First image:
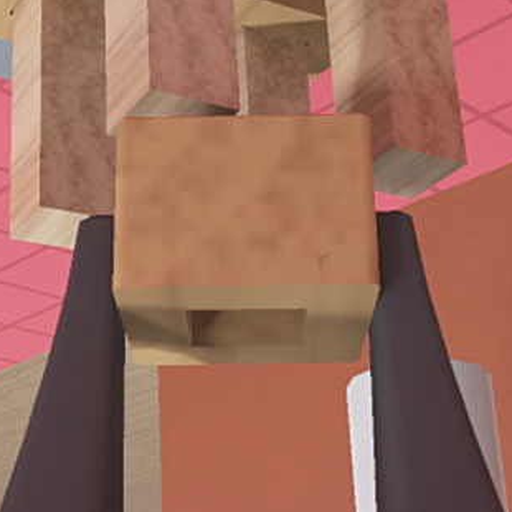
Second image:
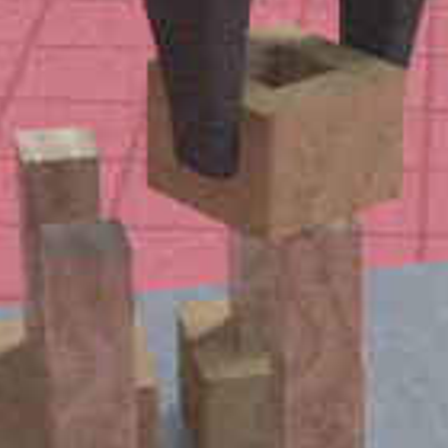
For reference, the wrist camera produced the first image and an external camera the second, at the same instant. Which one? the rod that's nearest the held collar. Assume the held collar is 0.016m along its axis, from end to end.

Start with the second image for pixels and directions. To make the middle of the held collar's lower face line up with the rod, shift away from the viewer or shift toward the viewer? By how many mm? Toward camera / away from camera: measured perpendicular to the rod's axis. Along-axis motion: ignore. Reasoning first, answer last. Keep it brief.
The second image: leading end at (273, 191), rod at (314, 216)
The first image: leading end at (244, 170), rod at (172, 122)
Let g be the gap along the axis, d the offset away from the second image's camera, and s the offset to the right in the second image
s ≈ -5.0 mm
In the second image it looks 3.0 mm out along the axis: 0.9 g + 0.44 d = 3.0
In the first image it looks 6.7 mm across the axis (right is positive): -0.64 d - 0.77 s = 6.7
Solving: g = 5.5 mm, d = -4.5 mm
Answer: away, 4.5 mm
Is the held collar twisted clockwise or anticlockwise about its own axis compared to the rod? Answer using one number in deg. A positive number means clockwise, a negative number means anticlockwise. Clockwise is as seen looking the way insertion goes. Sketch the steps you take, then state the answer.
Across its leading end, its midline runs from (203, 215) to (341, 168)
Matched to the rod, that would run from (181, 197) to (364, 185)
So it's rolled about 30° anticlockwise
Answer: -30
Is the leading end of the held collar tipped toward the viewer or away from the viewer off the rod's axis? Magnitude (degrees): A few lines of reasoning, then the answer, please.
If it were straight, the held collar would be seen about 65° from end-on
It's seen about 66° from end-on
Its tail end leans 66 - 65 = 1° away from the viewer, so its leading end points toward the viewer
Answer: toward, 1°
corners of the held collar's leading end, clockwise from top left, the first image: (115, 116), (371, 111), (351, 215), (138, 218)
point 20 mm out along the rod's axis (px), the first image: (179, 314)
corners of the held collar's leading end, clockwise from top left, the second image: (142, 186), (280, 141), (405, 196), (266, 246)
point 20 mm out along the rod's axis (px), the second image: (315, 66)
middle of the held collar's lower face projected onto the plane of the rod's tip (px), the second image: (274, 232)
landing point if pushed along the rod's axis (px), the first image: (241, 118)
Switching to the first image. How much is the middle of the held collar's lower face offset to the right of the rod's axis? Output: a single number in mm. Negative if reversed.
6.7
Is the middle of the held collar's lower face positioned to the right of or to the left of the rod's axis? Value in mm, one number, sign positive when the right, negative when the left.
6.7
